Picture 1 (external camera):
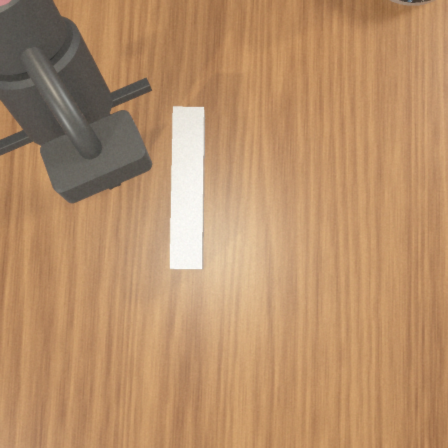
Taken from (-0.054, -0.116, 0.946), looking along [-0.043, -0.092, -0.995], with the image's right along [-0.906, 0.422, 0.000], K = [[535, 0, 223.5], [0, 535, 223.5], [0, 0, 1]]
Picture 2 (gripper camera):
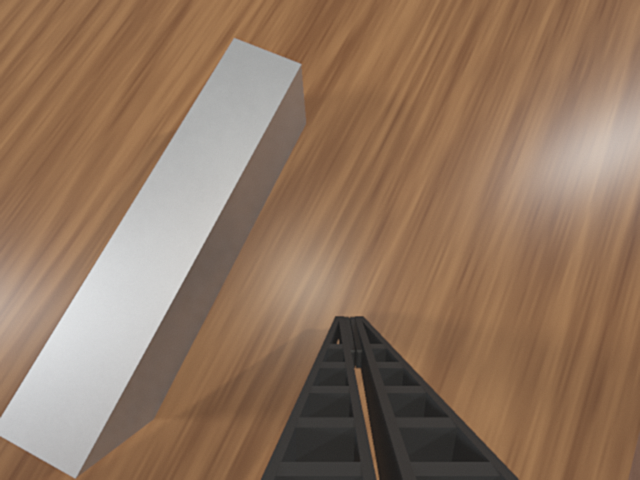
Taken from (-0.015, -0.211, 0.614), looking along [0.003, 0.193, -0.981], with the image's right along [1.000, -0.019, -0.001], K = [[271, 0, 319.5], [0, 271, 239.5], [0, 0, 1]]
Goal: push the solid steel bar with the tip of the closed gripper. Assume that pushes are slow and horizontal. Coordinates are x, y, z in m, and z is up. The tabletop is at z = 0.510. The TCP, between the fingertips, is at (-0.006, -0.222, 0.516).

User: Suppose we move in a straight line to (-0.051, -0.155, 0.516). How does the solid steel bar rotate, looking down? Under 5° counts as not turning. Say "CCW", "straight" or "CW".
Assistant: CCW
